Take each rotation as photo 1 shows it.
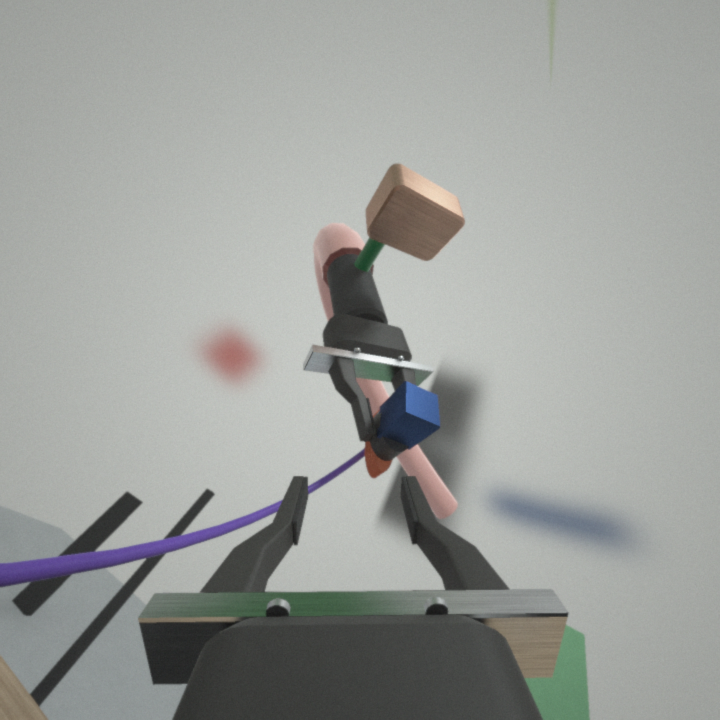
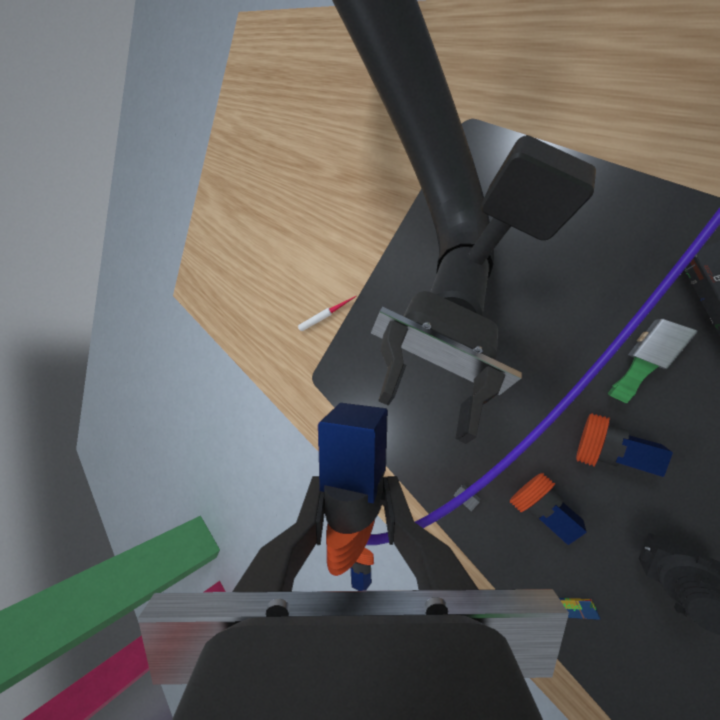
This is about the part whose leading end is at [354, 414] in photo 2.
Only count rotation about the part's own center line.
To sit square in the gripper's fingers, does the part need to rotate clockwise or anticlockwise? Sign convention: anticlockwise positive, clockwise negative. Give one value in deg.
19.1
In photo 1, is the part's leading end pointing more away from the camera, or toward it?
Toward
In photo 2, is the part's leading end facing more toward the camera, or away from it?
Toward
